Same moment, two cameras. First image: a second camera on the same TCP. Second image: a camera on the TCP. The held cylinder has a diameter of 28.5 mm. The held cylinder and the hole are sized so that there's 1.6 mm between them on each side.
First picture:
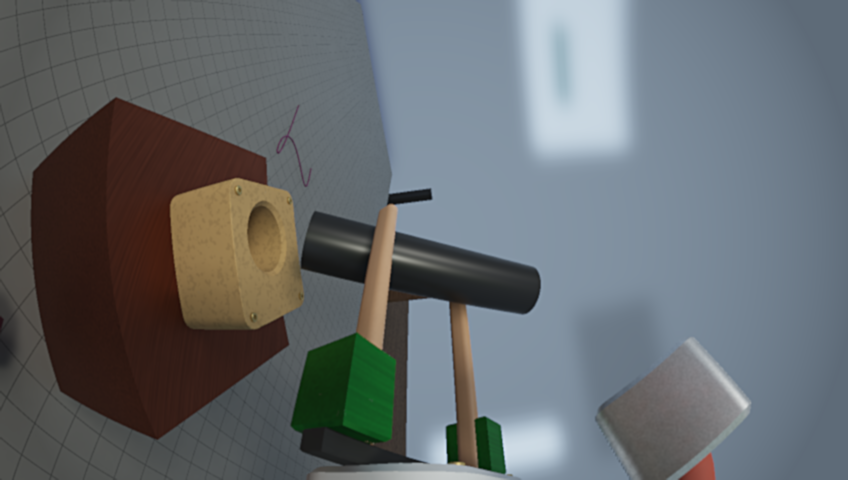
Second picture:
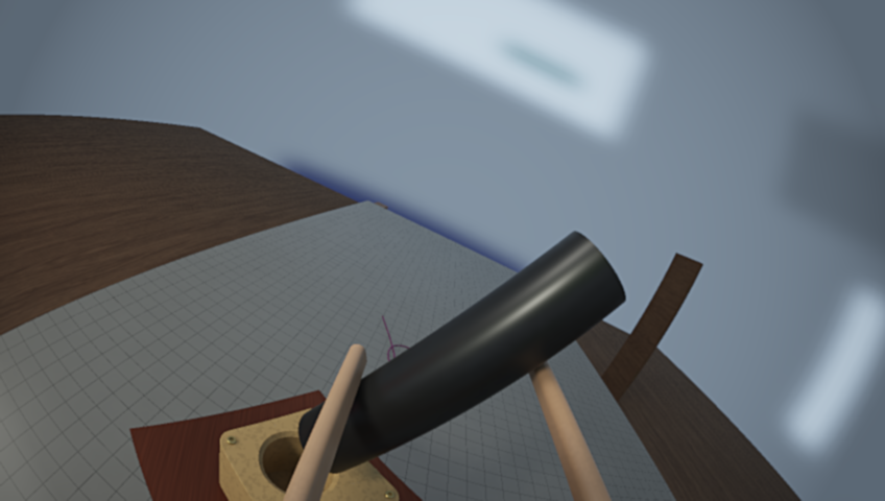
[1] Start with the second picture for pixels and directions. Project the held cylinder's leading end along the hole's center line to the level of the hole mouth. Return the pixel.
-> [317, 463]
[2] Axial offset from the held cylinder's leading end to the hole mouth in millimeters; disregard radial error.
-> 17.5 mm
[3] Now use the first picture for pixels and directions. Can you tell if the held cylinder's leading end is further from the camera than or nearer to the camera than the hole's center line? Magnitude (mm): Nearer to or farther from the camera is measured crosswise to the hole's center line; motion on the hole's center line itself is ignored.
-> Further, 7.3 mm
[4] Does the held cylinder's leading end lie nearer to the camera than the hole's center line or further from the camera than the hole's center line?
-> Further
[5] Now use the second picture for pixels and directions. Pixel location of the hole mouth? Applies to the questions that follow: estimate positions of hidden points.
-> [299, 463]
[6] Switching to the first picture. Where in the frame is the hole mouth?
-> [268, 238]
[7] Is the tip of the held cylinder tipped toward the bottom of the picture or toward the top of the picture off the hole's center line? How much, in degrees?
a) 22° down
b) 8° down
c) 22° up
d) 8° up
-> c
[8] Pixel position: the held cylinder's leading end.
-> [308, 239]
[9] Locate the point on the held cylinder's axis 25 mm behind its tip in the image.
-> [358, 252]
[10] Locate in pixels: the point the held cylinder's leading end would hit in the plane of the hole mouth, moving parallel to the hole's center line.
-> [277, 244]
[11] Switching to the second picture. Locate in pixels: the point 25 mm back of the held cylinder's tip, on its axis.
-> [370, 418]
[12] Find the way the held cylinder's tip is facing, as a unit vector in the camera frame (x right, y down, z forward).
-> [-0.80, 0.59, 0.11]
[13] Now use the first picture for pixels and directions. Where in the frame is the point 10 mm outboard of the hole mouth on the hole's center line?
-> [286, 235]
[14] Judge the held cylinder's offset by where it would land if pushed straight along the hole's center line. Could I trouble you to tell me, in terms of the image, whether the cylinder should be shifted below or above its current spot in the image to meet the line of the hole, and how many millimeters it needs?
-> Above, 3.4 mm
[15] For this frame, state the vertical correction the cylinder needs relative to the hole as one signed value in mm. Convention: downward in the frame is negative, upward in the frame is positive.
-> +3.4 mm
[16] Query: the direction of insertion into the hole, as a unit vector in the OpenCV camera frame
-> [-0.99, 0.12, 0.06]
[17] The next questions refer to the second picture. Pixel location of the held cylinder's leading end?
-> [326, 441]
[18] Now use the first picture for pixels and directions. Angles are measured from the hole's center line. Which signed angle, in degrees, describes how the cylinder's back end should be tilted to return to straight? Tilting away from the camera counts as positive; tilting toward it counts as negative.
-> -18°
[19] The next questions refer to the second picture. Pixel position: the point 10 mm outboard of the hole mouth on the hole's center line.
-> [303, 451]
